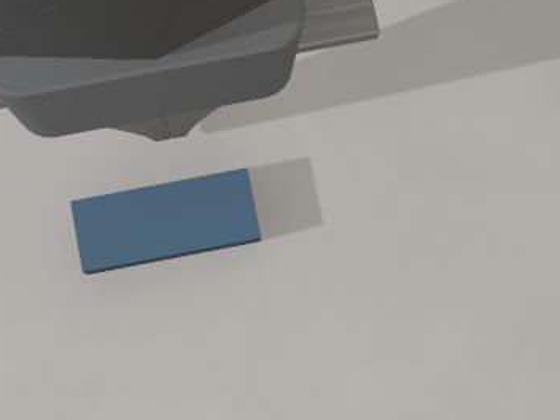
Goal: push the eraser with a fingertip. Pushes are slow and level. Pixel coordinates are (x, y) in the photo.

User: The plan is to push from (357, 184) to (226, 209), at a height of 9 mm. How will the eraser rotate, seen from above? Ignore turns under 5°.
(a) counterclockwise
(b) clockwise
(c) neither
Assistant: c
